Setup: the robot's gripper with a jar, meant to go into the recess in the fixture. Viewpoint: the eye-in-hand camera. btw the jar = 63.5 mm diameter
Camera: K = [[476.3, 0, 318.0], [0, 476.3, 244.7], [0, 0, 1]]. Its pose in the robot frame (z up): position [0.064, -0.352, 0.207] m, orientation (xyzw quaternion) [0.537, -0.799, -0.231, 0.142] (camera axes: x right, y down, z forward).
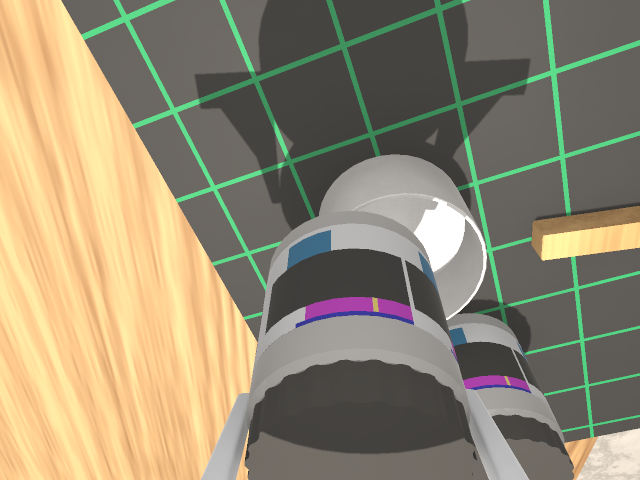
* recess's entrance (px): (400,270)
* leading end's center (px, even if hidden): (349,276)
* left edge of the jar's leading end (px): (276,285)
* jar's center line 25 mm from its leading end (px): (351,321)
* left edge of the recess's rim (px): (321,281)
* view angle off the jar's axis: 40 degrees
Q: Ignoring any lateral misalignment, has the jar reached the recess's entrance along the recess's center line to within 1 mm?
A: no
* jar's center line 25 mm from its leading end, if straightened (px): (351,316)
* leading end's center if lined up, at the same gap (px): (403,285)
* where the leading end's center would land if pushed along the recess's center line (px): (348,261)
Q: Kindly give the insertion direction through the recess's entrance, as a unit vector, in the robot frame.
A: [0.00, 0.00, -1.00]
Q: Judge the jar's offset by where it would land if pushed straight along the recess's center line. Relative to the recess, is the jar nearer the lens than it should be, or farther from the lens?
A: Nearer
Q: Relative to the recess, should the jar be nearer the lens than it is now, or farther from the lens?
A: Farther
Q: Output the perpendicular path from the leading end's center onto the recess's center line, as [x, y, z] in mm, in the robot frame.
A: [-12.2, -18.8, 0.0]
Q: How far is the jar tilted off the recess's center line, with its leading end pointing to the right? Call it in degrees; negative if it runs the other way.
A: +1
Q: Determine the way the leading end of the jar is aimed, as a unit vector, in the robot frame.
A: [0.07, -0.03, -1.00]
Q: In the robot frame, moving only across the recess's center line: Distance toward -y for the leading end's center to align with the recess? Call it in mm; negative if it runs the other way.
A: +19
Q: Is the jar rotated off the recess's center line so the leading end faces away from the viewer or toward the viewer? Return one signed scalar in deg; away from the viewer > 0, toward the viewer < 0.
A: -5
